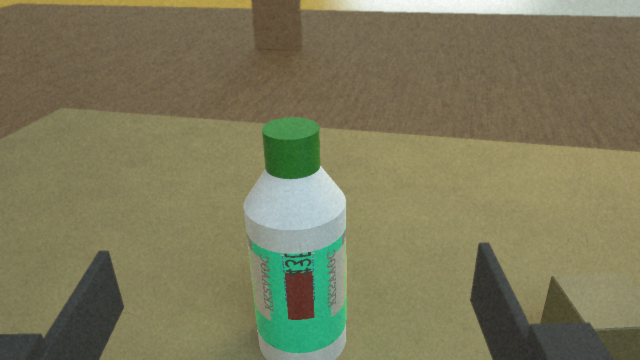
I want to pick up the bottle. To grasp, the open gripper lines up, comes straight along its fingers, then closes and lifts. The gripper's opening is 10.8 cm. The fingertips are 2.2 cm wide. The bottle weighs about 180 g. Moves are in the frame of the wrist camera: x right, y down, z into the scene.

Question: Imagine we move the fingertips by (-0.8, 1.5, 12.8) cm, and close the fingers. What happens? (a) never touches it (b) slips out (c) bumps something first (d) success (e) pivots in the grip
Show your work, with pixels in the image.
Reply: Open fingertips: (194, 260) and (389, 256)
Their height above the table: 6.3 cm
Way in: clear.
The fingers overlap it by 2.4 cm from their tips.
Width at the pads: 5.2 cm
Once gripped, the pads press on it about 10° from head-on.
Weight: about 180 g
Center of mass: (298, 260)
The pads can hold that.
Answer: d
